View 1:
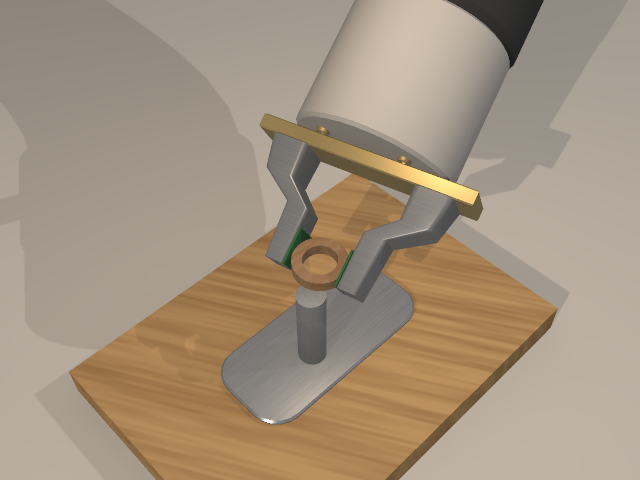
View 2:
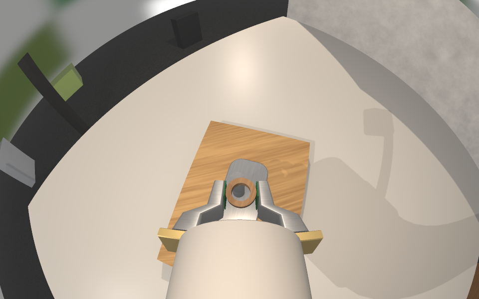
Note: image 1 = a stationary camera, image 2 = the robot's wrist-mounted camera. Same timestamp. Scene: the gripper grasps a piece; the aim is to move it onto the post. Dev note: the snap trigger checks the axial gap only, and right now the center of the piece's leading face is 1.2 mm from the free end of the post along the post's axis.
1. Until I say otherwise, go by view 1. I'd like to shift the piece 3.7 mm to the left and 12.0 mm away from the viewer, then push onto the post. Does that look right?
Not yet. That move goes the wrong way. Tilt the piece's top 3° away from the viewer, pivoting on its bottom. Shift the piece 3.7 mm to the left and 12.0 mm toward the viewer. Then push it straight on.
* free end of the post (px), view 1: [310, 295]
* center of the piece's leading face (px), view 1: [320, 267]
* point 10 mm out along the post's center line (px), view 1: [310, 278]
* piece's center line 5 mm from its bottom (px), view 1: [320, 260]
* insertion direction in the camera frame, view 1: [0.01, 0.66, 0.75]
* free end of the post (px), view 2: [237, 178]
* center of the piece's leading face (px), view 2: [241, 193]
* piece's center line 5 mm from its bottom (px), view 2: [240, 191]
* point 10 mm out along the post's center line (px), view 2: [236, 174]
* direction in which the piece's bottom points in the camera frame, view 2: [0.05, 0.52, 0.85]
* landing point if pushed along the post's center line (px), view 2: [241, 194]
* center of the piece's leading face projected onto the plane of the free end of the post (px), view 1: [320, 269]

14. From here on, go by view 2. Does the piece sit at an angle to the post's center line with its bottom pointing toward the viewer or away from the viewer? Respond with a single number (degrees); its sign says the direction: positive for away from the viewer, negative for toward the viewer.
-3
